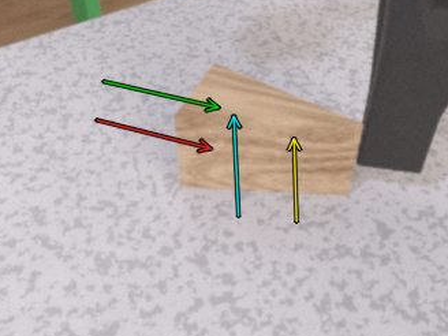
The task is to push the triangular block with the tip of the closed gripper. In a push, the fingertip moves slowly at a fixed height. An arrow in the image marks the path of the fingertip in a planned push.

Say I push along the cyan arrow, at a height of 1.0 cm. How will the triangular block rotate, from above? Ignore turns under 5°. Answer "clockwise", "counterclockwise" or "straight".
clockwise
